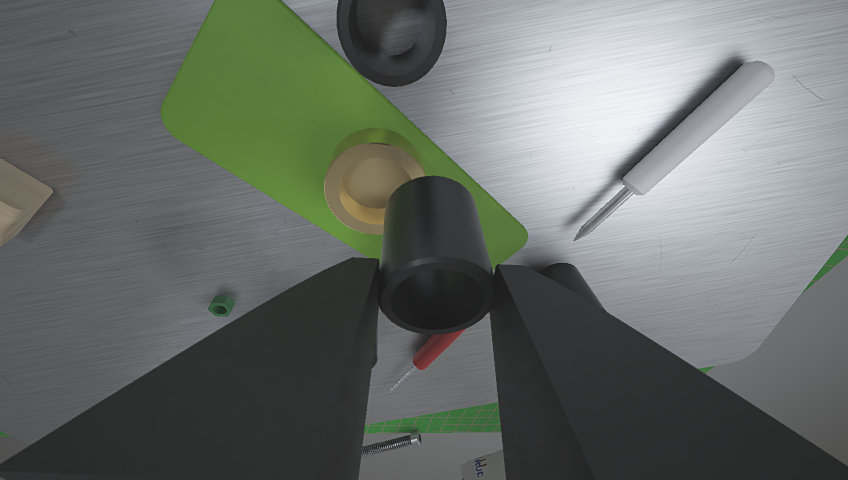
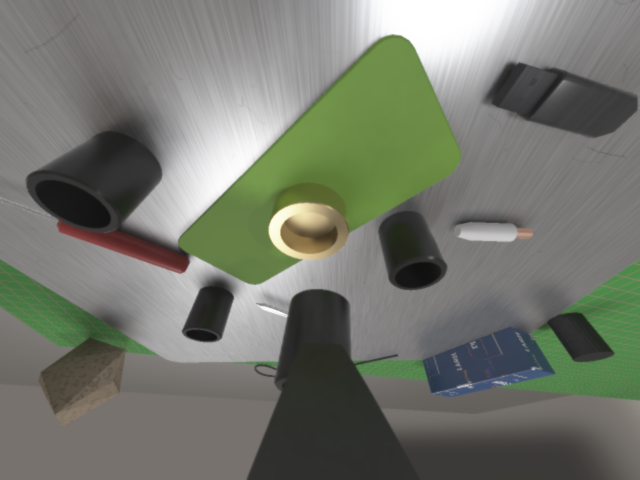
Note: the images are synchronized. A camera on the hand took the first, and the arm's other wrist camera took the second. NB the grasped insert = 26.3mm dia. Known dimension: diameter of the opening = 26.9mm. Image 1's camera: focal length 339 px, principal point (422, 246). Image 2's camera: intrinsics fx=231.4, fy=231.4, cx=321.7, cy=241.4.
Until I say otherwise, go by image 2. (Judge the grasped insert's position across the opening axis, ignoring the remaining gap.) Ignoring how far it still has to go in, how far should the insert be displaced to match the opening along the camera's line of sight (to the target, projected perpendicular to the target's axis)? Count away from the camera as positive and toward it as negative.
-16.5 mm
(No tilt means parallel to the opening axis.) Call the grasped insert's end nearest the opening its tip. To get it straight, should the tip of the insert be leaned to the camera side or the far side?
Lean it 4° to the camera side.
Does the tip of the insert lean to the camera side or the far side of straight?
It leans to the far side, by 4°.
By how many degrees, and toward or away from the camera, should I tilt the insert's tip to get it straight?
4 degrees, toward the camera.
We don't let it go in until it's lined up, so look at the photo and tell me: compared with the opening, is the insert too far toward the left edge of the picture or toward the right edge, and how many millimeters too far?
Toward the right edge, 6.3 mm
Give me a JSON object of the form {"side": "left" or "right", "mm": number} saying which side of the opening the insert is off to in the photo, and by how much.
{"side": "right", "mm": 6.3}
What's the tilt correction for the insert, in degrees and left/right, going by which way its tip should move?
4° left
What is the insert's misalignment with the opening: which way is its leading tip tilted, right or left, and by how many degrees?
Right, 4 degrees
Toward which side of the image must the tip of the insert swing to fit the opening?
Left
